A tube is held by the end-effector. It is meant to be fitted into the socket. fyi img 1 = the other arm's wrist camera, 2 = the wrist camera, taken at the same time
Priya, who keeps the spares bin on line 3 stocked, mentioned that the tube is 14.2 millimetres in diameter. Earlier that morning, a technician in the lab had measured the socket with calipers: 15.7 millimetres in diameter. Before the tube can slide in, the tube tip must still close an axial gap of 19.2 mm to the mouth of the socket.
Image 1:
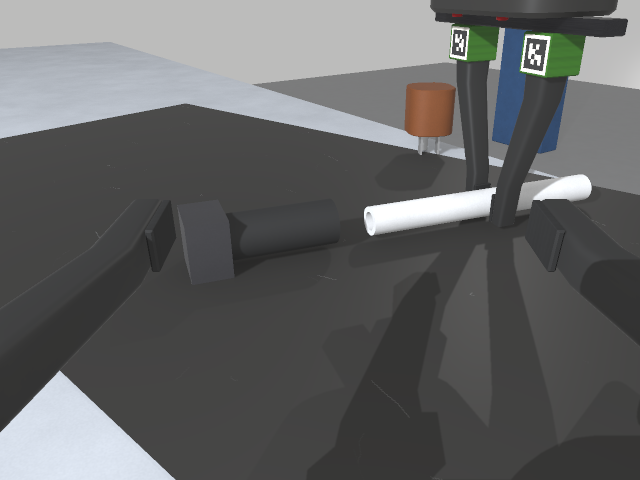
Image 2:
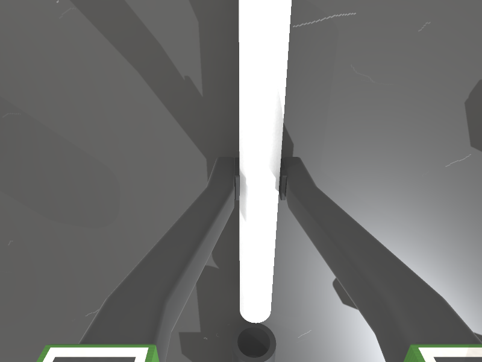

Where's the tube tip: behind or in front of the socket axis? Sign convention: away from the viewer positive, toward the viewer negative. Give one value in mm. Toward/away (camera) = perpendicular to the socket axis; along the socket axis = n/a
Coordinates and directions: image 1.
1
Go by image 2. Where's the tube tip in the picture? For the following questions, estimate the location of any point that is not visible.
(255, 309)
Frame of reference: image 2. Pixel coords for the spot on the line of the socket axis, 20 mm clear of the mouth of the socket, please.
(254, 313)
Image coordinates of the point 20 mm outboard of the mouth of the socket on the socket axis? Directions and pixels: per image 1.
(370, 214)
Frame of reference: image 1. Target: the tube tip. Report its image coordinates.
(369, 221)
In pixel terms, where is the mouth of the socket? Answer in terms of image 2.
(253, 341)
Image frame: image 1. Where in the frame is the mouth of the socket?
(332, 220)
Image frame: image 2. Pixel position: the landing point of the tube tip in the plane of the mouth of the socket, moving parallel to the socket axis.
(254, 336)
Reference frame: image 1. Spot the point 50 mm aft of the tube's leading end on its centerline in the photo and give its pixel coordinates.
(458, 206)
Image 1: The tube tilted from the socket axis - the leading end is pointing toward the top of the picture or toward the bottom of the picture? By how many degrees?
0°
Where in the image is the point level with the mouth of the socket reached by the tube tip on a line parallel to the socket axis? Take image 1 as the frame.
(332, 227)
